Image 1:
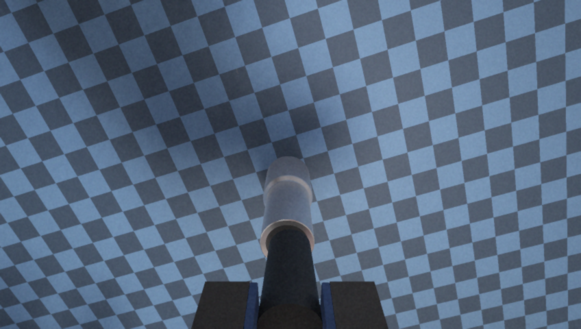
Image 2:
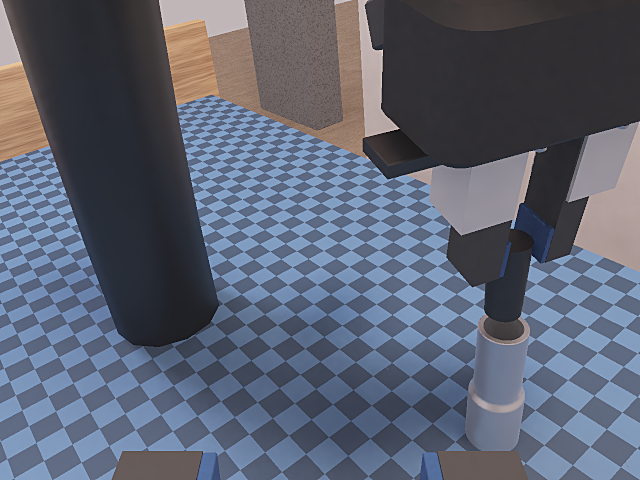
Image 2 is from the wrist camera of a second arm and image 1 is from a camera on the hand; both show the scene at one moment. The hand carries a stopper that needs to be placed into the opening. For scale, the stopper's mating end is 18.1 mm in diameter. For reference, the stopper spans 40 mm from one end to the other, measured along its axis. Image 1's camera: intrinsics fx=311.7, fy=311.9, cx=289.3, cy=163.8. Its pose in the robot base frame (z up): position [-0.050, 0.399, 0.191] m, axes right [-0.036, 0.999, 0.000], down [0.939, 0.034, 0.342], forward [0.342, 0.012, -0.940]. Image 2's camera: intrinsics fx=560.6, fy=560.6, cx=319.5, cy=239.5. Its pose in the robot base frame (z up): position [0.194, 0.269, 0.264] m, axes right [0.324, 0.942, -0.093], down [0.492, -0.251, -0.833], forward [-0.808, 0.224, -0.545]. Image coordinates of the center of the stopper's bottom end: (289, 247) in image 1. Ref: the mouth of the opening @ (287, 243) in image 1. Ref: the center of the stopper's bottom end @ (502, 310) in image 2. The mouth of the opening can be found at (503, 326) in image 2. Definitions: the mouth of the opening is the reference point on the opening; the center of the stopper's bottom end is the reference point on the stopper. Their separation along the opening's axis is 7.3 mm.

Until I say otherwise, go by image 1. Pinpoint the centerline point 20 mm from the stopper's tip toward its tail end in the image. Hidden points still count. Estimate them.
(289, 281)

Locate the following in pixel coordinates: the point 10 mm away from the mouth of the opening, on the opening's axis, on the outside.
(286, 258)

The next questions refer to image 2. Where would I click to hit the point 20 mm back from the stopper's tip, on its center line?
(506, 276)

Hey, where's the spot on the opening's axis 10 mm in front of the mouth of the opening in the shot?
(505, 310)

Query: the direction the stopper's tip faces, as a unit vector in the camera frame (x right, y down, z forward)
[0.09, 0.83, 0.54]

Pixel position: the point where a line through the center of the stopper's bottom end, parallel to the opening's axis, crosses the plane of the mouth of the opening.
(501, 321)

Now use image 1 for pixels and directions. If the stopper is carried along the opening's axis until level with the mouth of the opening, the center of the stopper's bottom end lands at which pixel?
(289, 237)

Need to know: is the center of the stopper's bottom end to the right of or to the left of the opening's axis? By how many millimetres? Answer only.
Right, 1.1 mm

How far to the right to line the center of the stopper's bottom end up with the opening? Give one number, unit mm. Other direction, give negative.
-1.1

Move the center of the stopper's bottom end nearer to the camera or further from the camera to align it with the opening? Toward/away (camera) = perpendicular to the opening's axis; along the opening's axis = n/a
Further
